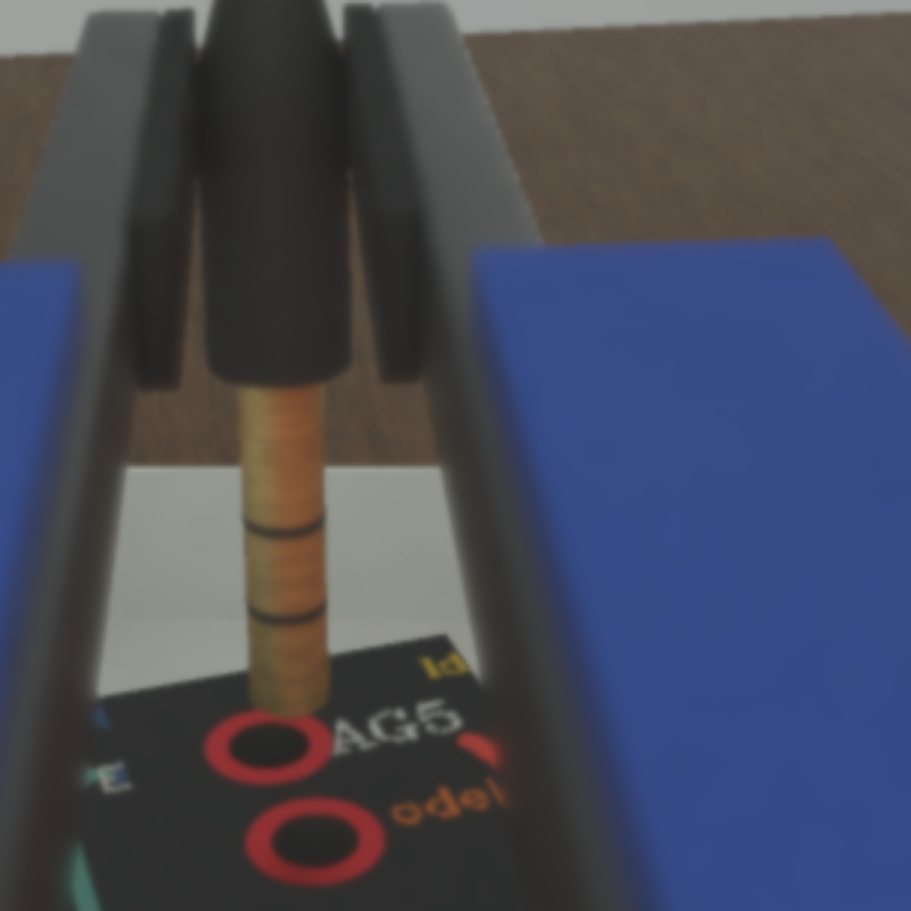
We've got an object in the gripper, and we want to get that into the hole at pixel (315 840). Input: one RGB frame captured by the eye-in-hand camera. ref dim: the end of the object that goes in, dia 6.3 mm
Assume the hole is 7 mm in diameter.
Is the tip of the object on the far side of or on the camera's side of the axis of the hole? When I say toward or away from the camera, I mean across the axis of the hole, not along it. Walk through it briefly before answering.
Leading end at (289, 703), hole at (315, 840)
Gap along the axis ≈ 8.3 mm
Pushed straight in, it lands at (292, 792)
Its miss has a component of 48.6 px away from the camera
Scale that way ≈ 7.69 px/mm
Offset = 48.6 / 7.69 = 6.3 mm
Final answer: far side
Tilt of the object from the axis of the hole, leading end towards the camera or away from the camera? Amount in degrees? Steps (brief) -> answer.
If it were straight, the object would be seen about 57° from end-on
It's seen about 56° from end-on
Its tail end leans 57 - 56 = 1° towards the camera, so its leading end points away from the camera
Final answer: 1 deg away
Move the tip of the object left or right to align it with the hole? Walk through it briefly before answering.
Leading end at (289, 703), hole at (315, 840)
Gap along the axis ≈ 8.3 mm
Pushed straight in, it lands at (292, 792)
Its miss has a component of 21.0 px left
Scale that way ≈ 12.61 px/mm
Offset = 21.0 / 12.61 = 1.7 mm
Final answer: right
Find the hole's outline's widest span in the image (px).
90
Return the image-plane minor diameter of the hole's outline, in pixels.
56
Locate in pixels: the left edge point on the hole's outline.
(270, 842)
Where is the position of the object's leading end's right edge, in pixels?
(317, 702)
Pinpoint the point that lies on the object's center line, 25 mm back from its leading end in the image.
(281, 419)
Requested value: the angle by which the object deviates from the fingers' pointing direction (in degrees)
90
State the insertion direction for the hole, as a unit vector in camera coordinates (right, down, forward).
[0.02, 0.95, 0.31]
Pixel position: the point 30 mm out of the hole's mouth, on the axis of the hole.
(305, 492)
